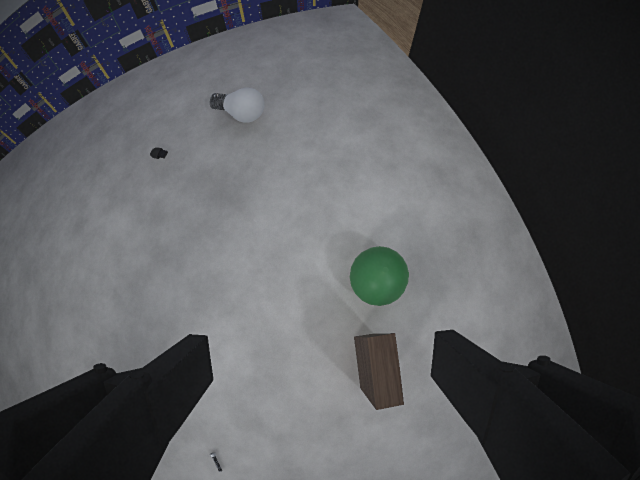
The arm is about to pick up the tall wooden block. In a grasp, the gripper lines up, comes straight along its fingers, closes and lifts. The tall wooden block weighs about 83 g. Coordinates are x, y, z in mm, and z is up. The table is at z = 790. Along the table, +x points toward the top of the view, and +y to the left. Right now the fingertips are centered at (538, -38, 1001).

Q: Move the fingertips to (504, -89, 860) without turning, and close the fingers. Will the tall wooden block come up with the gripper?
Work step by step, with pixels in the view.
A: Open fingertips: (326, 385) and (429, 377)
Their height above the table: 70 mm
Way in: clear.
The fingers overlap it by 33 mm from their tips.
Width at the pads: 24 mm
Once gripped, the pads press on it head-on.
Weight: about 83 g
Center of mass: (375, 365)
The pads can hold that.
Answer: Yes.

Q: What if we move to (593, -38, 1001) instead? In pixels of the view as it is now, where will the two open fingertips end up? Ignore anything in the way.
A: (218, 236) and (424, 232)

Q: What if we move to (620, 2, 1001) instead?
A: (157, 187) and (337, 178)
